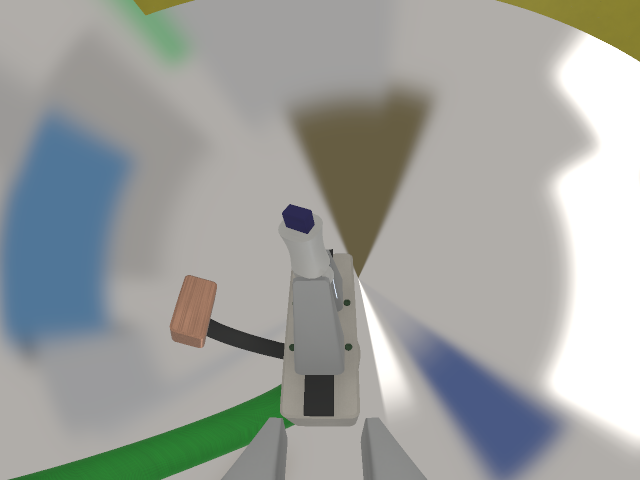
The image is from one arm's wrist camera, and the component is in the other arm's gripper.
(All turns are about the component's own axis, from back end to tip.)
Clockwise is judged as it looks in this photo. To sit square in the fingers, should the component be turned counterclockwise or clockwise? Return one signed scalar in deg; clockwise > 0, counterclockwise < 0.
-28.5
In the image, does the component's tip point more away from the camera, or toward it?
Toward
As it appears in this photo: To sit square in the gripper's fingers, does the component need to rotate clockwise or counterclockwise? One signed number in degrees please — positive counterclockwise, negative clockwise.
28.5
